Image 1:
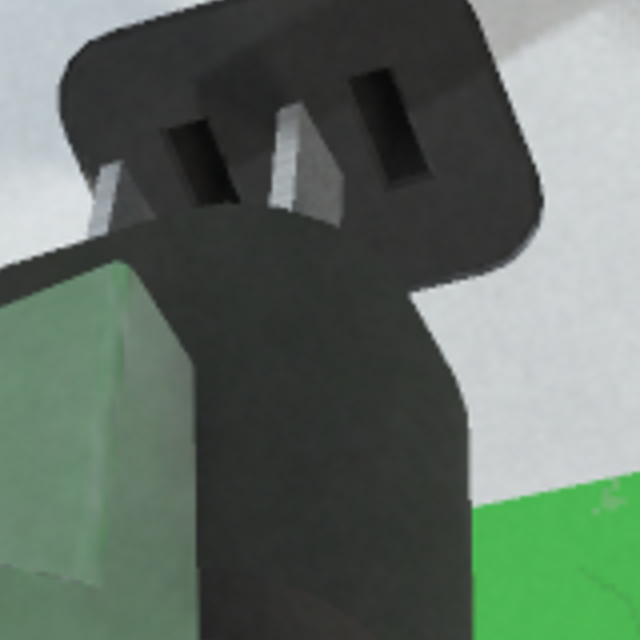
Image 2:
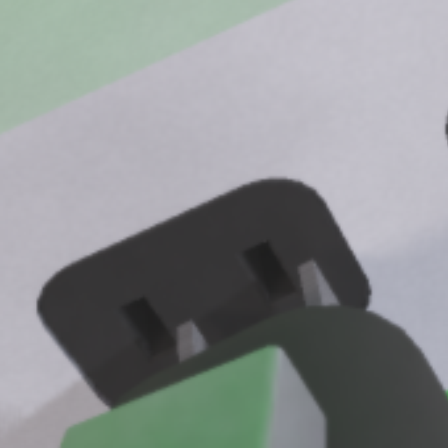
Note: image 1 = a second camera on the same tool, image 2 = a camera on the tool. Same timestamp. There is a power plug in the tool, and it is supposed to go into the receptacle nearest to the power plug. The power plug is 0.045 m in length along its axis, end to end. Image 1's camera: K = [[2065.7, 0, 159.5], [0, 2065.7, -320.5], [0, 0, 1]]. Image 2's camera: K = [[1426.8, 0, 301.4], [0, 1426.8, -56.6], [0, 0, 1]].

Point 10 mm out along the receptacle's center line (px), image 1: x=273, y=232
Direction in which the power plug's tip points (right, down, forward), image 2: [-0.11, -0.34, 0.93]
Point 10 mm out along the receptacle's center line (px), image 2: x=225, y=383
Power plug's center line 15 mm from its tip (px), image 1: x=199, y=339
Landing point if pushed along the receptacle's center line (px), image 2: x=255, y=294
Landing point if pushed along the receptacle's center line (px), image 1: x=228, y=147
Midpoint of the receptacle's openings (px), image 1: x=296, y=152
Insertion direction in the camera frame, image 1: [0.20, -0.27, 0.94]

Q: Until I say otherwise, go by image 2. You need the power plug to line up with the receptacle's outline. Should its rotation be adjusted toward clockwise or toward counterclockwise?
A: It should be adjusted toward clockwise.
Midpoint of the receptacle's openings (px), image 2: x=208, y=302
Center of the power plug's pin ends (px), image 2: x=259, y=315
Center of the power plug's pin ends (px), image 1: x=221, y=168
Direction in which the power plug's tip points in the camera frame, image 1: [0.11, -0.45, 0.89]
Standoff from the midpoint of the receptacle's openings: 3 mm

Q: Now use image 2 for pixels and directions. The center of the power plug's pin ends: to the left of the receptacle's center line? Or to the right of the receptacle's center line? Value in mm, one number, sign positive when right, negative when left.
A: 4

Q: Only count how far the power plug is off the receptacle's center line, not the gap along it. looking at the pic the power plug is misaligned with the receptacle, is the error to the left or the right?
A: to the right

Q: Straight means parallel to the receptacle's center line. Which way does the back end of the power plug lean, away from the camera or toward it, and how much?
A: Toward the camera, 11.6 degrees.

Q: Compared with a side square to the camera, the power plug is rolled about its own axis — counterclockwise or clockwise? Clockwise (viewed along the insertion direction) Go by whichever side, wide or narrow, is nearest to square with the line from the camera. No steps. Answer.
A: Counterclockwise

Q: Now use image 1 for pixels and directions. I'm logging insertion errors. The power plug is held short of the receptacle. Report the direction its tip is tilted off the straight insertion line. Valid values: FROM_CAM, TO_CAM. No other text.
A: TO_CAM

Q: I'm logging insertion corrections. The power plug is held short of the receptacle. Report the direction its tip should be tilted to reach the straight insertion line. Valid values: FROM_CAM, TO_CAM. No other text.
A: FROM_CAM

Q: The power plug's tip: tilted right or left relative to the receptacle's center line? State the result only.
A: Left
